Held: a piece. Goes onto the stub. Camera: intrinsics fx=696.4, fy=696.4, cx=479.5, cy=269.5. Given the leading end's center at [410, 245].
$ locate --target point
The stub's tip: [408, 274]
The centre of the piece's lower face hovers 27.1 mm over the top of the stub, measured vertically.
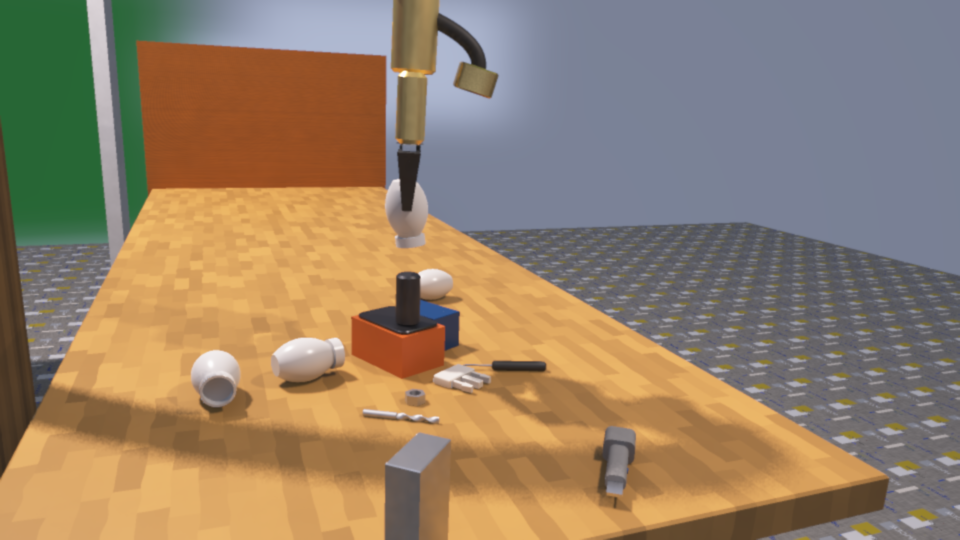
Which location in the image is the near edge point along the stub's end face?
[408, 276]
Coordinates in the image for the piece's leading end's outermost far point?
[410, 242]
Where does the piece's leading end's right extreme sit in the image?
[425, 243]
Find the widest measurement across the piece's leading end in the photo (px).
30 px
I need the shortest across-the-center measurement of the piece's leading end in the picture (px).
6 px
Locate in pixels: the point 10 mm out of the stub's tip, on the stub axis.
[408, 263]
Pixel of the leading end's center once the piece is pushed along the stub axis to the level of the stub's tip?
[410, 272]
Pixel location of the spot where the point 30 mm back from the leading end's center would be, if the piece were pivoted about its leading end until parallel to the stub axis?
[411, 213]
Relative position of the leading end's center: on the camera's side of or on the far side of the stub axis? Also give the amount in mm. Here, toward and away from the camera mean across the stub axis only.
Unclear from this view: somewhere between 7.0 mm to the camera's side and 9.0 mm to the far side. A closer look or another angle would help.
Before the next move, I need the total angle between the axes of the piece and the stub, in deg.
7°
